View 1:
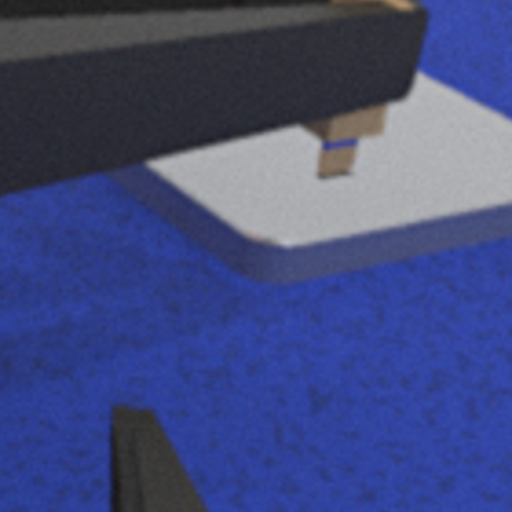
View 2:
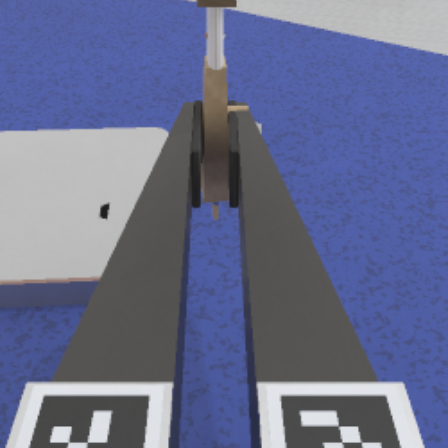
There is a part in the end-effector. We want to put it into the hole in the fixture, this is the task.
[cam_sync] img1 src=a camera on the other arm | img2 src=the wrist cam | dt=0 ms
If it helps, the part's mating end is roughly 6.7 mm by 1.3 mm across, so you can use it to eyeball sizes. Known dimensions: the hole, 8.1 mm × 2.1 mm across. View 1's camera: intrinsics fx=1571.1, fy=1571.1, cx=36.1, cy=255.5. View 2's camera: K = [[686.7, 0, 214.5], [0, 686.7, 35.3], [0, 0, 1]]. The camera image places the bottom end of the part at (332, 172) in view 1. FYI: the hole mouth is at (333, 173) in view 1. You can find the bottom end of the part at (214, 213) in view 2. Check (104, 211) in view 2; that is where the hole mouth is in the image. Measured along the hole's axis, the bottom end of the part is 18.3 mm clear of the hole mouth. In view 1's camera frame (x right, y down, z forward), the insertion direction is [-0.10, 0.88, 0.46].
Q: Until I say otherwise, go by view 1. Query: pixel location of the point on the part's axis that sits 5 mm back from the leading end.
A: (338, 140)
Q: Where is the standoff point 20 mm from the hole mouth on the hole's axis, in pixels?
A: (355, 66)
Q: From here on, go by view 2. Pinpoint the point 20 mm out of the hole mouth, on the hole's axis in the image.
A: (100, 149)
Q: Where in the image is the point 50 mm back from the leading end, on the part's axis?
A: (215, 14)
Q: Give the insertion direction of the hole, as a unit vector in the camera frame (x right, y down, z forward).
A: [0.00, 0.94, 0.33]
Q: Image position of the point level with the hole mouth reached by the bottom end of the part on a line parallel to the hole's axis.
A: (214, 276)
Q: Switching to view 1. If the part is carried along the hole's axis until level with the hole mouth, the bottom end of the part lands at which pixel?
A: (309, 281)
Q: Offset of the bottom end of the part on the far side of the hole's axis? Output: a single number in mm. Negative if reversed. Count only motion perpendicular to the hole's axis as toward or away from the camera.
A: -42.8
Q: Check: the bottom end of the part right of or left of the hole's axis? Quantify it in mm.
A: Left, 0.2 mm
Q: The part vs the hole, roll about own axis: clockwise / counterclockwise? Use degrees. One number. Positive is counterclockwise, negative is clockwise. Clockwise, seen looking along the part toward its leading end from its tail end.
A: 0
